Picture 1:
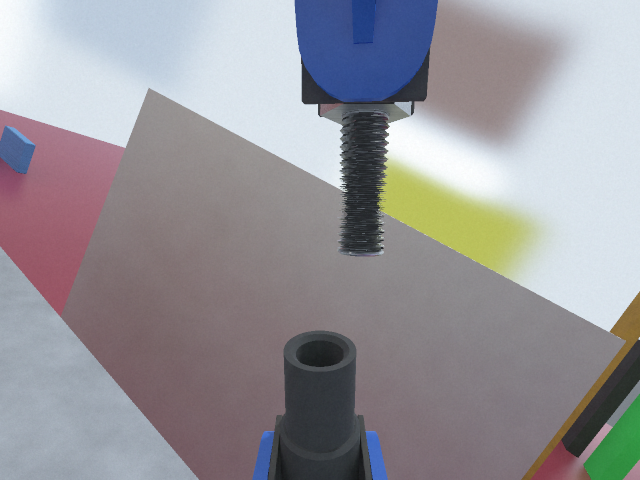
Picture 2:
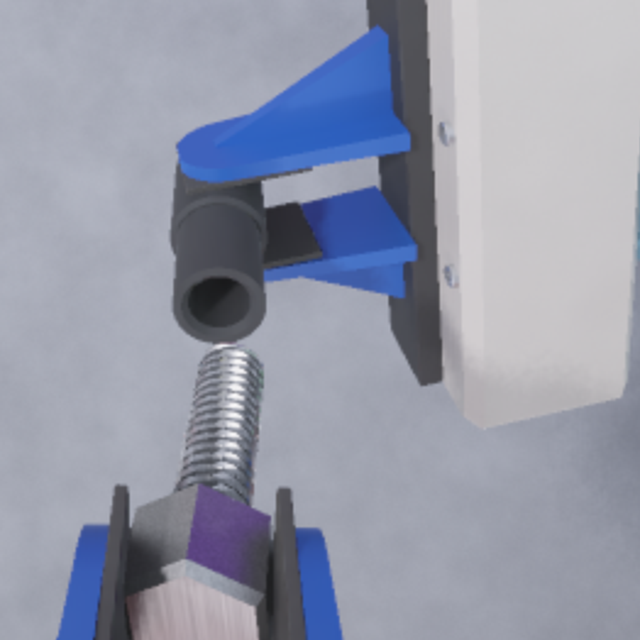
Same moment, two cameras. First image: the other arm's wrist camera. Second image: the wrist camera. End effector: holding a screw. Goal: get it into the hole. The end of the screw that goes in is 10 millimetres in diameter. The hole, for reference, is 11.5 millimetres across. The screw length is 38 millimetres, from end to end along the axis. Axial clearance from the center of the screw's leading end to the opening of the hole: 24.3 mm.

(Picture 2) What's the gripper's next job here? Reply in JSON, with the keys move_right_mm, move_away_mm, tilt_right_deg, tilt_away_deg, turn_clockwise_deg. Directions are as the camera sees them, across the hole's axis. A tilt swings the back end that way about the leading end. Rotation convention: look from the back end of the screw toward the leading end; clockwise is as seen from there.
{"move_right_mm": -1.9, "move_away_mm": 8.7, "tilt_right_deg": 7, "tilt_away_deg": 0, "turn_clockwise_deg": 0}
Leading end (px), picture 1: (360, 253)
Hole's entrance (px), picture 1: (320, 348)
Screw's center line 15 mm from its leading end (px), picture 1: (362, 180)
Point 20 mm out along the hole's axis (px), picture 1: (320, 268)
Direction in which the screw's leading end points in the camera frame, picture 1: [-0.02, 0.99, 0.11]
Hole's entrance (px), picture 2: (219, 306)
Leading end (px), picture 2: (232, 367)
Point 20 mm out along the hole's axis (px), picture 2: (220, 390)
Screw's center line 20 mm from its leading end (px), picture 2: (214, 482)
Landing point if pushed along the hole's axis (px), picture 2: (229, 266)
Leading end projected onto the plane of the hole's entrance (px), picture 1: (357, 356)

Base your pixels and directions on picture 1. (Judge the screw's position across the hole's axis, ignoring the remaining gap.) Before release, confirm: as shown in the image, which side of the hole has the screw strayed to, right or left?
Right

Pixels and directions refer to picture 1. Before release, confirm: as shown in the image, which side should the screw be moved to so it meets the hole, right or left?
Left
